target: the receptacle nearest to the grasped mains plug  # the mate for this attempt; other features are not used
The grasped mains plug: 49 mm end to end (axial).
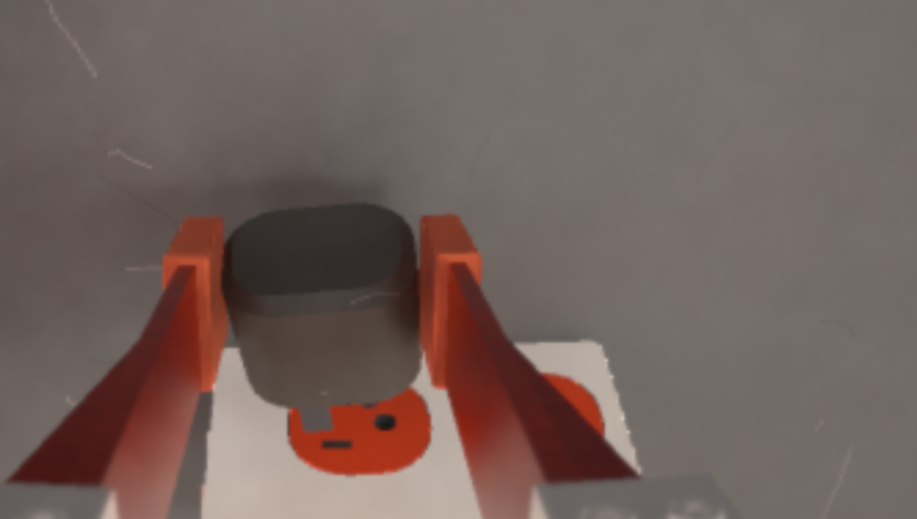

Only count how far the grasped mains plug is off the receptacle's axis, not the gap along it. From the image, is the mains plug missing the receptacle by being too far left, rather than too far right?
Yes

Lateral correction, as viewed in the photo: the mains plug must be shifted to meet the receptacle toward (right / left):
Right

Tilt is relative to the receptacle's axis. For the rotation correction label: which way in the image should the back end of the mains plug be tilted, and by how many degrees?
Right, 5.8°

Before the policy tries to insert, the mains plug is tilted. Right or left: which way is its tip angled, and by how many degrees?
Right, 5.8 degrees

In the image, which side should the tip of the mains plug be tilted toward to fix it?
Left

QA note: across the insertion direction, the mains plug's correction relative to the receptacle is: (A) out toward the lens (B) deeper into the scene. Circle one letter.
B

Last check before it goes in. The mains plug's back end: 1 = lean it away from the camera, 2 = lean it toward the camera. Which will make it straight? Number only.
1

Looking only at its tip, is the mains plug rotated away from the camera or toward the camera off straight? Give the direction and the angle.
Away from the camera, 7.9°

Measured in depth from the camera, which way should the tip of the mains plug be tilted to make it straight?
Toward the camera
